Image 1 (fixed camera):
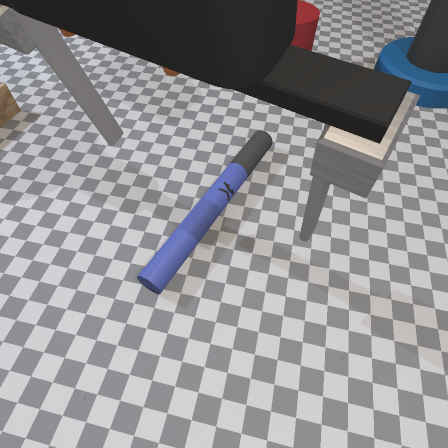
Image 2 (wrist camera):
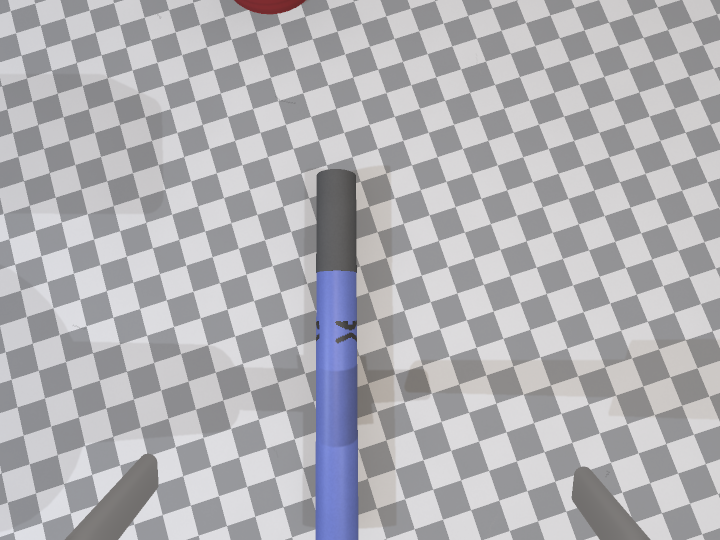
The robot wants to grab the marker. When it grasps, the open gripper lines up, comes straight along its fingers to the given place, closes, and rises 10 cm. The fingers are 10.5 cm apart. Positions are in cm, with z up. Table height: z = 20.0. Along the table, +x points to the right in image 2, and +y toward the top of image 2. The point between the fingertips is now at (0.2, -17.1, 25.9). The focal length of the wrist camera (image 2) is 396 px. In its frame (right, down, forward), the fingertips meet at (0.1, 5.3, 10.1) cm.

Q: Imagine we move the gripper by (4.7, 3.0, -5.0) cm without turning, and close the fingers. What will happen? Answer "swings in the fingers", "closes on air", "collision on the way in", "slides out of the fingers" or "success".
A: collision on the way in

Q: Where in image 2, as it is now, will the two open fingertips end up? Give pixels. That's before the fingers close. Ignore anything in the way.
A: (350, 340) and (622, 346)

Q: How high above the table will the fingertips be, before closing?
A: 0.9 cm

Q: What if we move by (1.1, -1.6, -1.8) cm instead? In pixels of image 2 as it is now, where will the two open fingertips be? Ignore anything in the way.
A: (225, 503) and (582, 515)

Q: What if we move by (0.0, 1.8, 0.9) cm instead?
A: (145, 408) and (586, 420)
